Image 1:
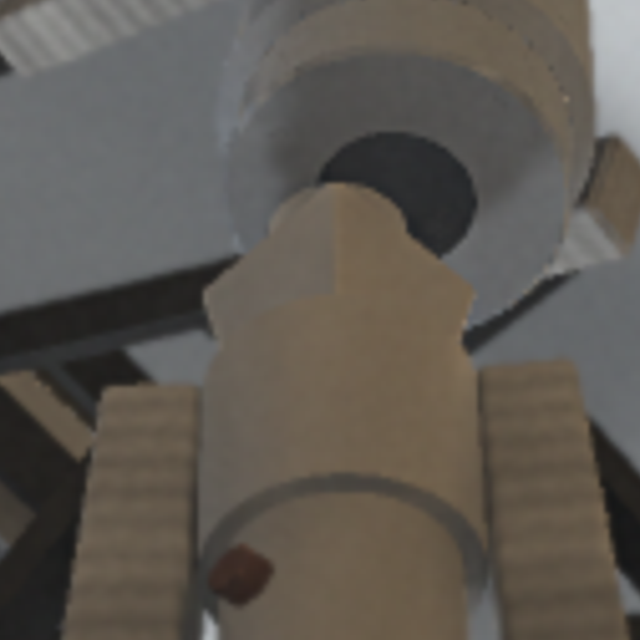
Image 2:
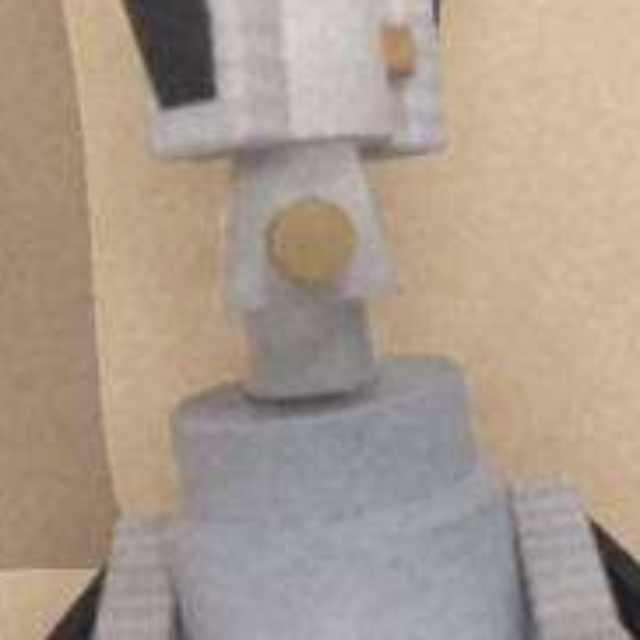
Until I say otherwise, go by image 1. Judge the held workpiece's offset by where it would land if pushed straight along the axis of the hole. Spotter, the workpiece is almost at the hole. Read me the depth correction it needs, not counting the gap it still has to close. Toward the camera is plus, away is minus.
+2.8 mm

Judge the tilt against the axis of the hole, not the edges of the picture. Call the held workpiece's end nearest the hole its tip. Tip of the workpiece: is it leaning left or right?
Left.

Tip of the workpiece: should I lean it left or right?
Right.

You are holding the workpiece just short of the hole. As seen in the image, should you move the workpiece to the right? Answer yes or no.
Yes
